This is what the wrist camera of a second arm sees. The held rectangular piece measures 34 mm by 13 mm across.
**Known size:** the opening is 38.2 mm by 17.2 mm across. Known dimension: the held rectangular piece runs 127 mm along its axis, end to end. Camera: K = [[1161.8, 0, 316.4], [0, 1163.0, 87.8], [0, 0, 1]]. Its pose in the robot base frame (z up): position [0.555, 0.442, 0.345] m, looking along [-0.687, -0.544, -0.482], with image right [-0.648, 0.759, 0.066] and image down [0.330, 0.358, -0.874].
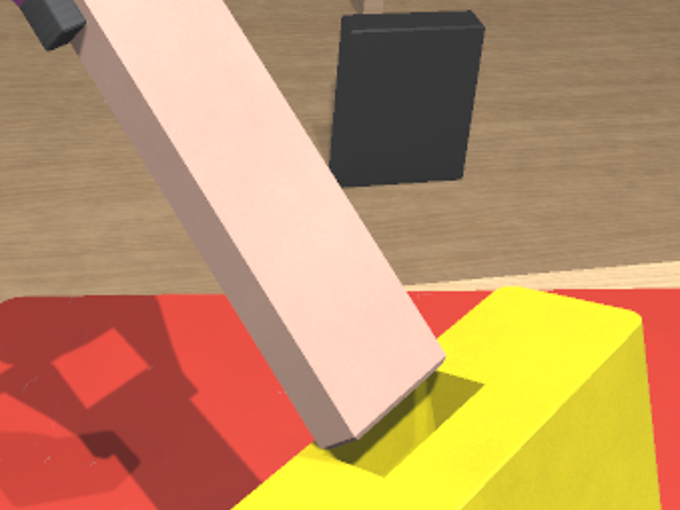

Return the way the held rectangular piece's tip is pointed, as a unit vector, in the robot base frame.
[-0.02, 0.75, -0.66]

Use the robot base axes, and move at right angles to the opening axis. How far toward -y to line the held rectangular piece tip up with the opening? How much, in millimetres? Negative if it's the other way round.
-3.4

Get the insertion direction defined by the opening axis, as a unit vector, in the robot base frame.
[0.00, 0.31, -0.95]

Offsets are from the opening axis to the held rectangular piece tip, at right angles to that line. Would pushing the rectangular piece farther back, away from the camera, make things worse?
Yes

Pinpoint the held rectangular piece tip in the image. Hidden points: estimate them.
(387, 405)

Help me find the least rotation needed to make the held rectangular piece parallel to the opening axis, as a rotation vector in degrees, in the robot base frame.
[-30, -1, 0]

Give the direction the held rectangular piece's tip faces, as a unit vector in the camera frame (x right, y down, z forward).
[0.53, 0.84, -0.07]

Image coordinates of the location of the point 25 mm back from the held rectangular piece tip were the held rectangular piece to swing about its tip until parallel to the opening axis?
(370, 306)

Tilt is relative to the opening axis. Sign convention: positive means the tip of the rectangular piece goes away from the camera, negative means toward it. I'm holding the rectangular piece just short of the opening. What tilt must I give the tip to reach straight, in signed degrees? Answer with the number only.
21

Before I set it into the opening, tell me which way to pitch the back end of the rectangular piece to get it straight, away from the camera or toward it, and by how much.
Toward the camera by 21°

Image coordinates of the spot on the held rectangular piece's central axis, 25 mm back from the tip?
(328, 309)

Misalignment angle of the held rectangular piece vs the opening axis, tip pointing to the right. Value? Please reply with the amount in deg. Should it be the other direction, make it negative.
22

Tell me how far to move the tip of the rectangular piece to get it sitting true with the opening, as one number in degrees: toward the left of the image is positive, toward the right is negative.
22°

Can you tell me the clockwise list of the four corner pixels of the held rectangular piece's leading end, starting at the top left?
(329, 449), (414, 374), (442, 363), (357, 439)

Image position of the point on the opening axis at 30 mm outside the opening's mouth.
(385, 298)

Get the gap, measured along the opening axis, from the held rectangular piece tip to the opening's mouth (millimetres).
3.1

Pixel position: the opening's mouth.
(406, 418)

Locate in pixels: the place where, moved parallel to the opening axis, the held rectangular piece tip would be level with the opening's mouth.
(390, 417)
